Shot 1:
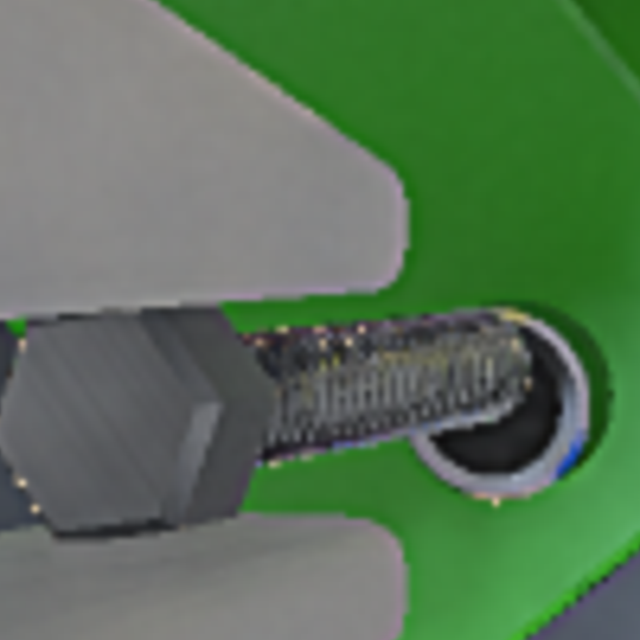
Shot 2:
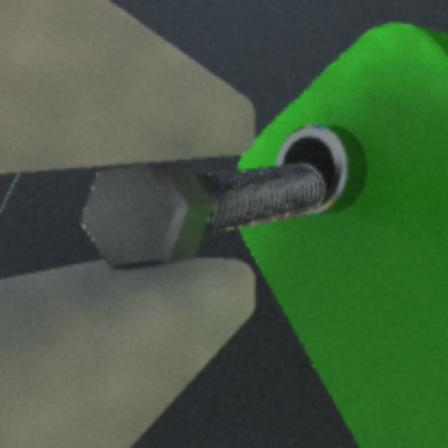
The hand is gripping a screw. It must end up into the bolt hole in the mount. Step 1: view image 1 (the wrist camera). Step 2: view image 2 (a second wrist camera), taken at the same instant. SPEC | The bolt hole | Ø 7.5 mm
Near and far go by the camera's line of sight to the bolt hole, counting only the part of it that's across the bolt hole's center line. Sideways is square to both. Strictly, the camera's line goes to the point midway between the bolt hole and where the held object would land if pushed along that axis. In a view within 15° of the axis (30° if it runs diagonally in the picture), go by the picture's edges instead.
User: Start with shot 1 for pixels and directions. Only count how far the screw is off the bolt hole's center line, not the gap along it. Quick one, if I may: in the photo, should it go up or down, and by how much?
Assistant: Down, 2.2 mm

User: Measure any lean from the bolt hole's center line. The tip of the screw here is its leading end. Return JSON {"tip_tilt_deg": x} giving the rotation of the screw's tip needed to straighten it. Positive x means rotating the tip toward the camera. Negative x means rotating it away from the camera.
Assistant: {"tip_tilt_deg": -7.8}

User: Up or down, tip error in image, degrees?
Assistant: Down 7.3°
